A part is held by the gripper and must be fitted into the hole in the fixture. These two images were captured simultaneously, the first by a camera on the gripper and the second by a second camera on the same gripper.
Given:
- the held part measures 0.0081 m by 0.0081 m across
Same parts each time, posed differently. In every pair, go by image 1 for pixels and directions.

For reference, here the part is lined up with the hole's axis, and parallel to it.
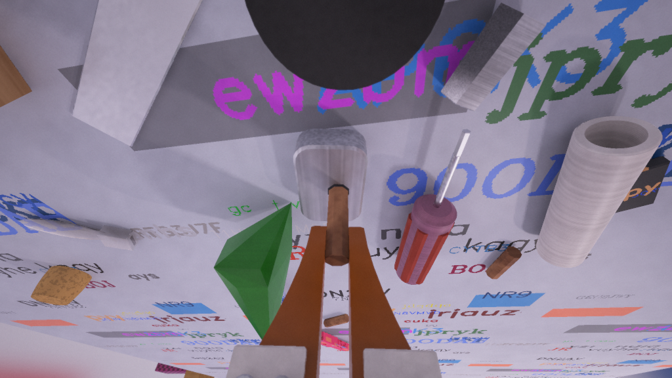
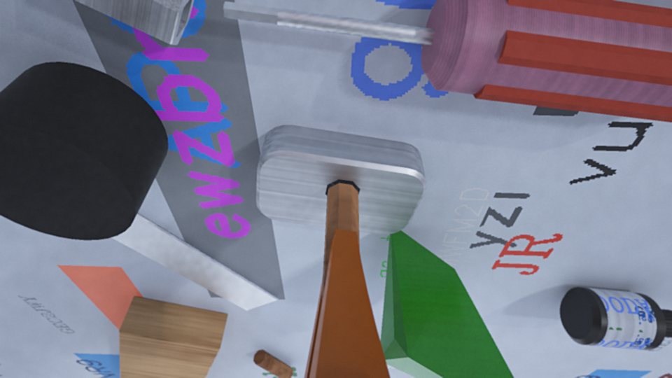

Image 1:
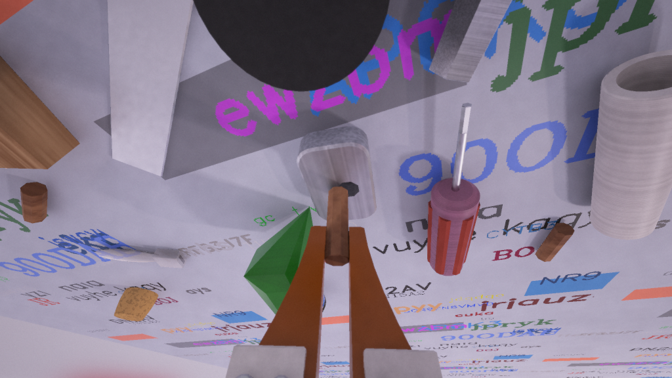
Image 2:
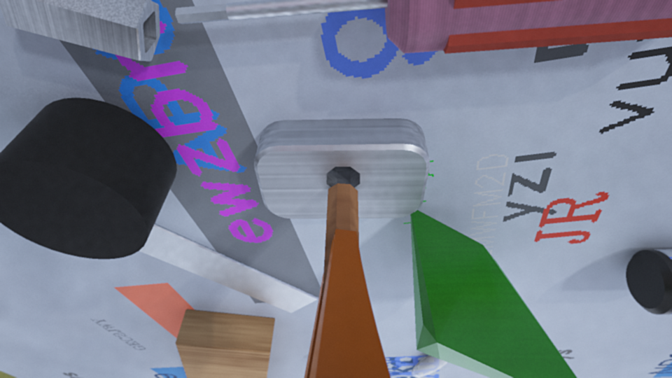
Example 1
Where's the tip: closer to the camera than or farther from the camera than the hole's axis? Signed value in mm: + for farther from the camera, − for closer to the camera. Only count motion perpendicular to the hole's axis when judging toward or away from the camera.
1
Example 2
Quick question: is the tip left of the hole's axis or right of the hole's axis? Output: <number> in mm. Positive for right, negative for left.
-4
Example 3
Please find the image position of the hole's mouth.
[348, 189]
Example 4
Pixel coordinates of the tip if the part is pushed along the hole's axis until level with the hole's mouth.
[338, 190]

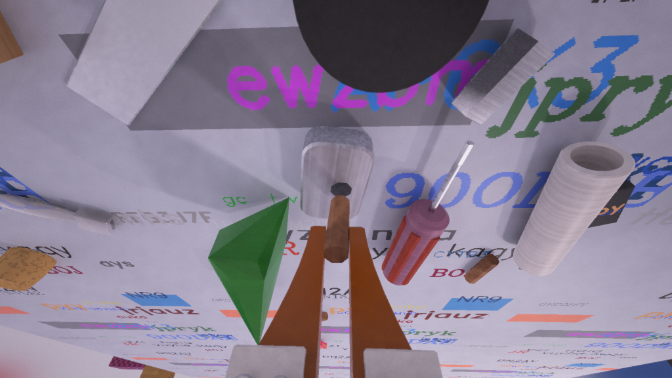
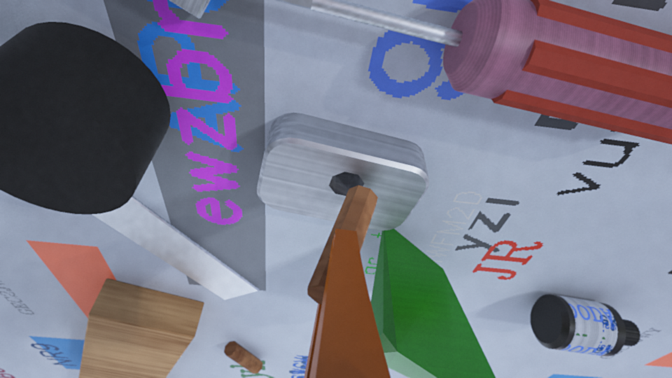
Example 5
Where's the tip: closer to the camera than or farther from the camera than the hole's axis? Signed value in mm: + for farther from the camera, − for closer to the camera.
5
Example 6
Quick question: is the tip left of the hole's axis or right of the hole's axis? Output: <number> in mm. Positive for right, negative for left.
0
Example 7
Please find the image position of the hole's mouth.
[341, 190]
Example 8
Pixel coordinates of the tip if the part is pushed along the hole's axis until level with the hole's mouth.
[340, 197]
